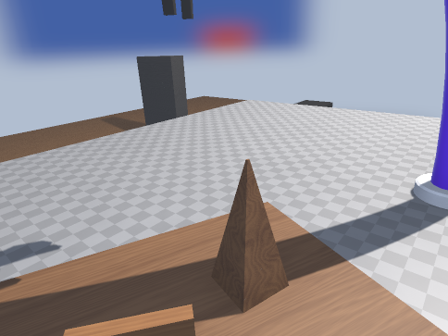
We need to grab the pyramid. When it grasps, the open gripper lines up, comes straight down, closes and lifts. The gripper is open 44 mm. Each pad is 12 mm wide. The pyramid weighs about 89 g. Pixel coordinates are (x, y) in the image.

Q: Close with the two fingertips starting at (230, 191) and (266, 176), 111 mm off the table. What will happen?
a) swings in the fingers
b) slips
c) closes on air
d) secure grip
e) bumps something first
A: d
